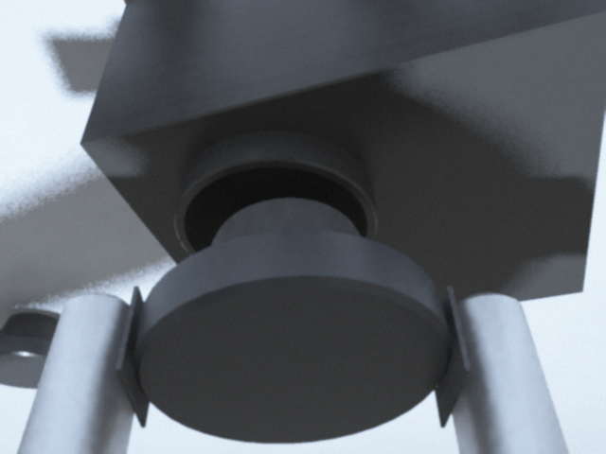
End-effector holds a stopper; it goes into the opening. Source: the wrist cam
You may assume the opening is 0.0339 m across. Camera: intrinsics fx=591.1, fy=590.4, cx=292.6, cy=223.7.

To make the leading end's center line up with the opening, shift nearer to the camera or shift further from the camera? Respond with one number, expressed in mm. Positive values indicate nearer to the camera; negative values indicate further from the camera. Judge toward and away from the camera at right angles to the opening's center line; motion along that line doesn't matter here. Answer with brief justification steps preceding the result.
Leading end at (286, 250), opening at (275, 231)
Gap along the axis ≈ 5.5 mm
Pushed straight in, it lands at (286, 226)
Its miss has a component of 4.9 px nearer to the camera
Scale that way ≈ 3.39 px/mm
Offset = 4.9 / 3.39 = 1.4 mm
=> -1.4

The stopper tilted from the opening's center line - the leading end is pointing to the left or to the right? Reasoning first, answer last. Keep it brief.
Leading end at (286, 250)
20 mm back along its center line: (292, 348)
If it were straight, that would be at (285, 353)
The difference has a component of 6.9 px to the right
At about 6.44 px/mm, that's 6.9 / 6.44 = 1.1 mm
Its back end leans asin(1.1 / 20) = 3° that way, so its leading end points to the left
=> Left

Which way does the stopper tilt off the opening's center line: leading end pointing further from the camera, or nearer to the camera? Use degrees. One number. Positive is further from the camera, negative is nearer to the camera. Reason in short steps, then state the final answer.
Leading end at (286, 250)
20 mm back along its center line: (292, 348)
If it were straight, that would be at (285, 353)
The difference has a component of 4.8 px nearer to the camera
At about 3.0 px/mm, that's 4.8 / 3.0 = 1.6 mm
Its back end leans asin(1.6 / 20) = 5° that way, so its leading end points further from the camera
=> 5

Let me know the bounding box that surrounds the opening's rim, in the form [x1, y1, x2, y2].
[183, 167, 367, 281]

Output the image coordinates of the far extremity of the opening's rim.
(275, 282)

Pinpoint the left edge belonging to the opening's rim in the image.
(184, 230)

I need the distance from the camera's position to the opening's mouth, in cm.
11.0 cm

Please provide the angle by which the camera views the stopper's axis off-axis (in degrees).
49
